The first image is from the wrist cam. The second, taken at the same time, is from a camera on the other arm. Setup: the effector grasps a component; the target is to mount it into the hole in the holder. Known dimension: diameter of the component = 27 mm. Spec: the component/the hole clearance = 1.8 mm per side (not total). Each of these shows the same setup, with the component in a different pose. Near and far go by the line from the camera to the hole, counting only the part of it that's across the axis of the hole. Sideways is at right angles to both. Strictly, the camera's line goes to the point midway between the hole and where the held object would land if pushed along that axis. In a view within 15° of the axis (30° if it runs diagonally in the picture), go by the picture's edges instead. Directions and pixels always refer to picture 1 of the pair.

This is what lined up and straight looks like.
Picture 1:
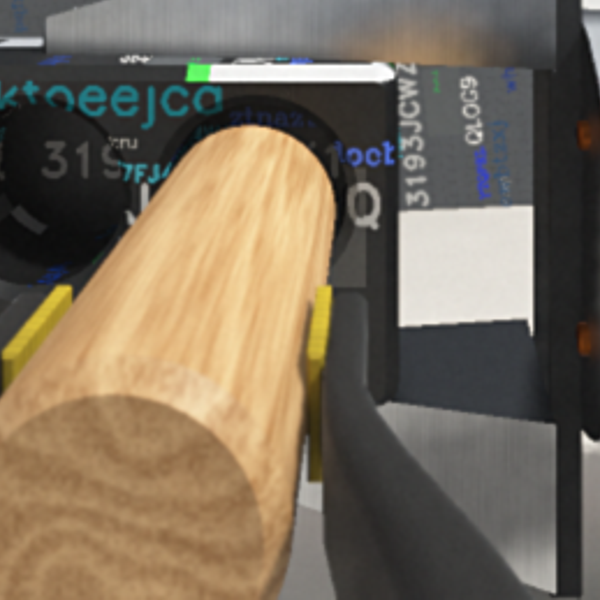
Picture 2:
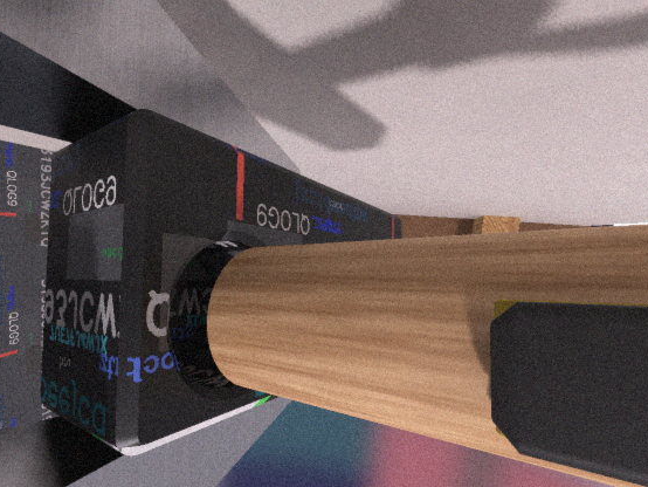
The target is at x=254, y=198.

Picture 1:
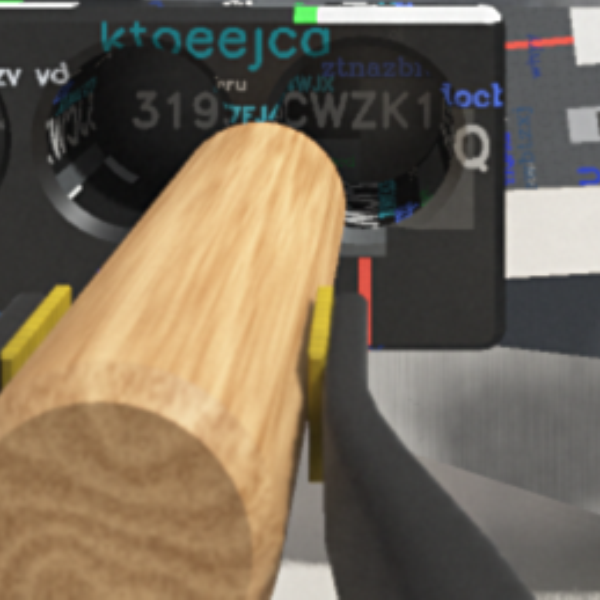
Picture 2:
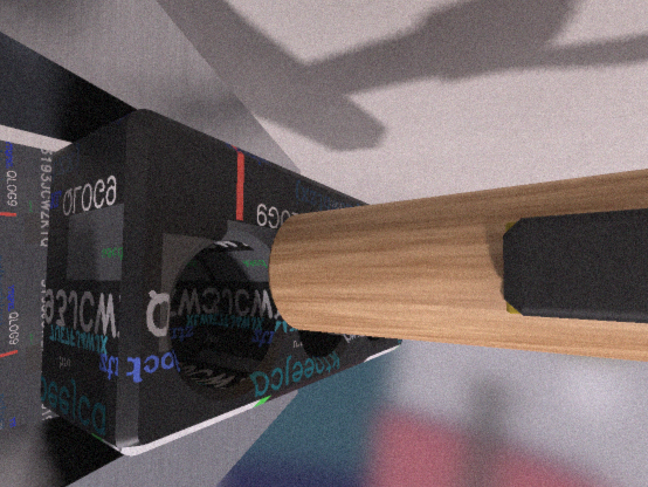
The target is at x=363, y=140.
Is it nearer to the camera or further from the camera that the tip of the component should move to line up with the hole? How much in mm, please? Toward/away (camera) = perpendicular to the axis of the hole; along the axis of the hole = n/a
nearer, 12.5 mm
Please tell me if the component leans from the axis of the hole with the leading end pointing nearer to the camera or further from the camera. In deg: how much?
nearer, 1 deg
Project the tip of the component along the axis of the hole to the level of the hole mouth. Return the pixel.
x=265, y=195

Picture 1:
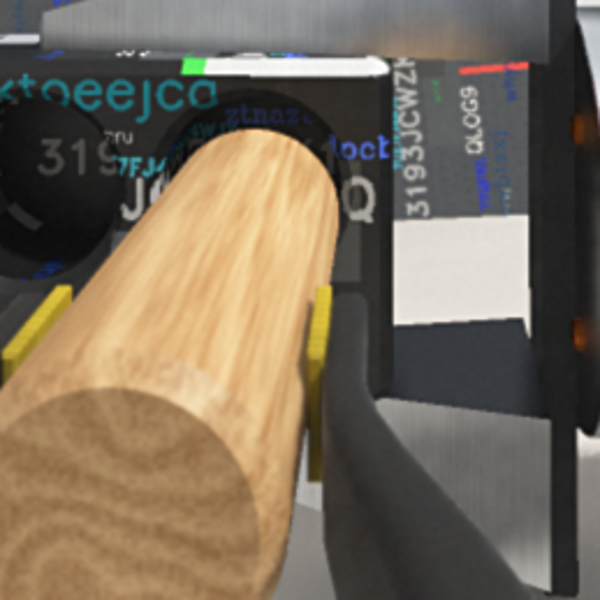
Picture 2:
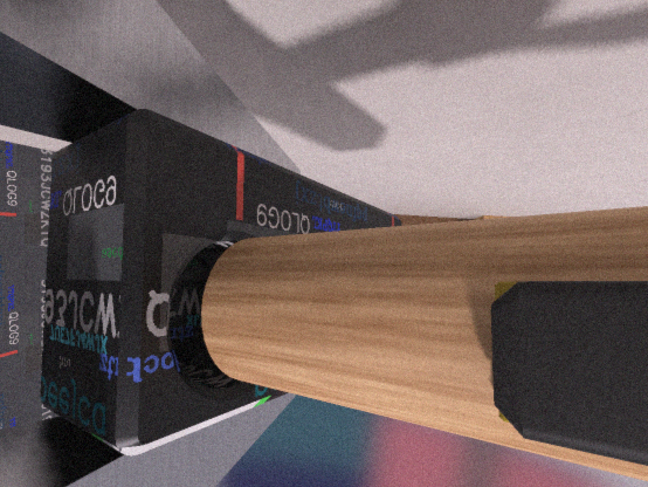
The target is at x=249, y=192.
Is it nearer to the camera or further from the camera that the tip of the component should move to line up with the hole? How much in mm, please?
nearer, 0.8 mm
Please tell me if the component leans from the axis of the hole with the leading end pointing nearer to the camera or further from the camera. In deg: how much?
0 deg
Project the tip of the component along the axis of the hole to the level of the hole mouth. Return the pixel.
x=259, y=202

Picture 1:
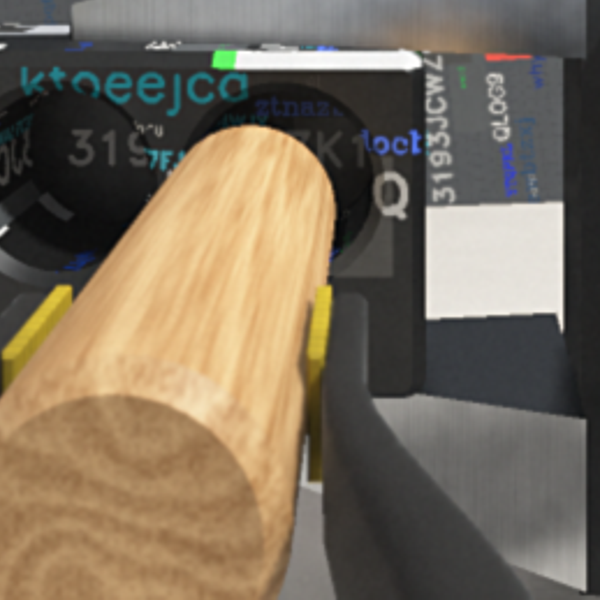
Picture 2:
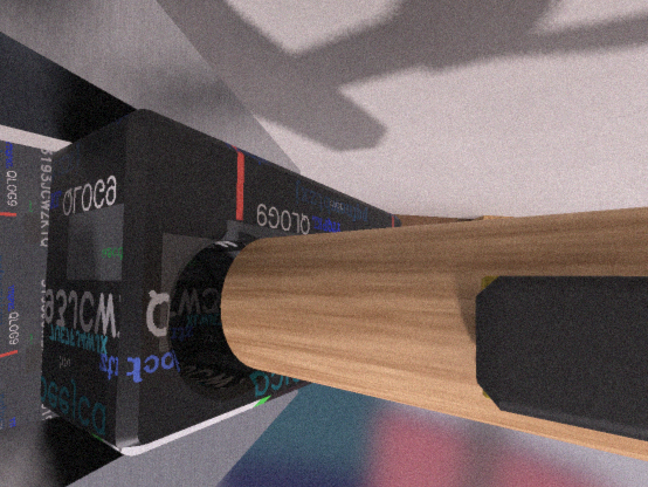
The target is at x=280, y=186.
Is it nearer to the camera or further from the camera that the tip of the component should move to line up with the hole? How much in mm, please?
nearer, 3.9 mm
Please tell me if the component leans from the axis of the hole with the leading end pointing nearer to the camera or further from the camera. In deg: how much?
further, 1 deg
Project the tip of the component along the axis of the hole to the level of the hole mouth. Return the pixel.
x=254, y=200

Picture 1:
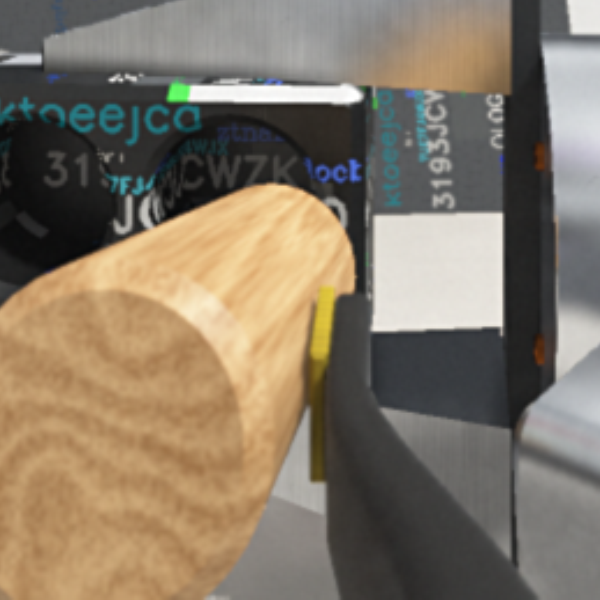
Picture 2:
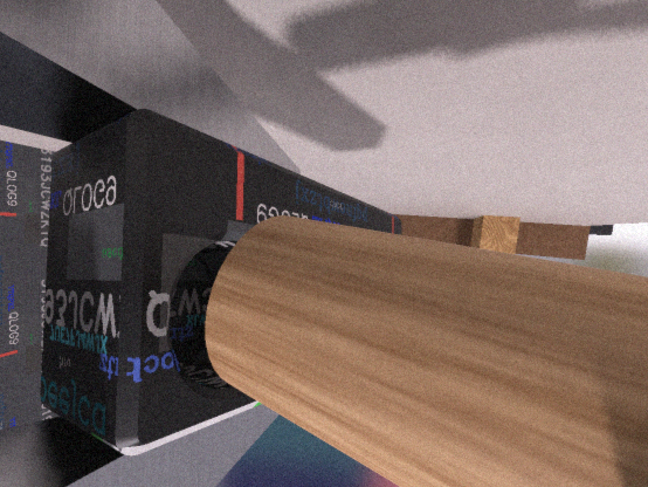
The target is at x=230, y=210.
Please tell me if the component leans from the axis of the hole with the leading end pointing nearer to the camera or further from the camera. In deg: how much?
further, 11 deg
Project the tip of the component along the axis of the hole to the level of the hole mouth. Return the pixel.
x=286, y=234
